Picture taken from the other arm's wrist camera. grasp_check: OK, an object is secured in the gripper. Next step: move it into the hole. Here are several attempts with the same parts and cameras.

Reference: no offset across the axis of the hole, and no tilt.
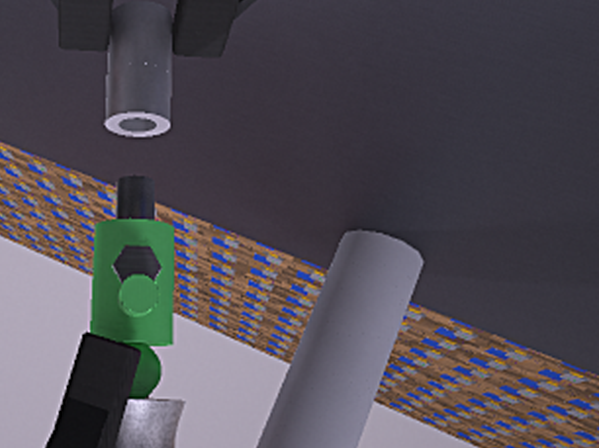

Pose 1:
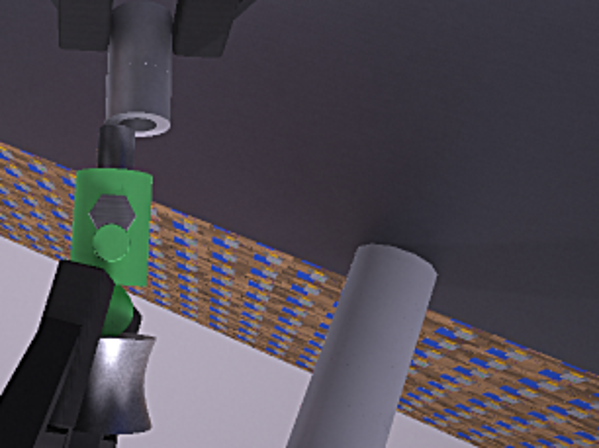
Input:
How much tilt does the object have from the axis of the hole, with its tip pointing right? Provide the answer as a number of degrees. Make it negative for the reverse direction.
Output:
1

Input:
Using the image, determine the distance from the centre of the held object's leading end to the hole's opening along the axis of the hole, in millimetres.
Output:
0.6 mm

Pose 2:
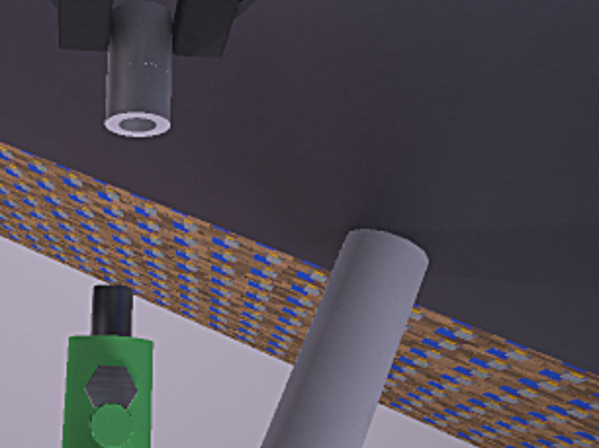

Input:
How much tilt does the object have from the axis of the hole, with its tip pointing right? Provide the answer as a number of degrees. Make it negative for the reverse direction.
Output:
0

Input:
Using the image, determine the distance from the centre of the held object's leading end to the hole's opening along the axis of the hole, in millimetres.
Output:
32.9 mm

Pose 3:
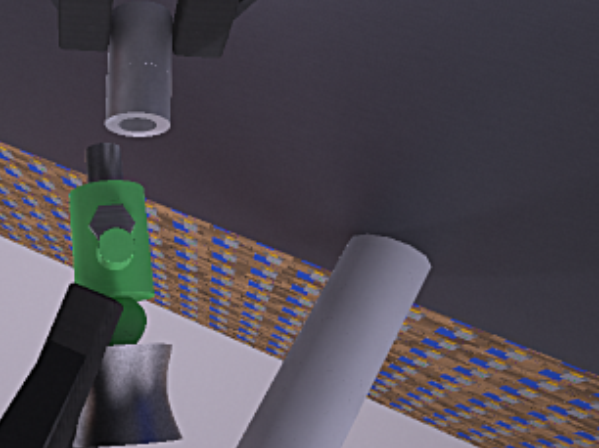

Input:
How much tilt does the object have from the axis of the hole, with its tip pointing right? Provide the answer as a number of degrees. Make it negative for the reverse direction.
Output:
-7

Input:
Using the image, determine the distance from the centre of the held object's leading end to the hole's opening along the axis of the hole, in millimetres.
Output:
3.4 mm
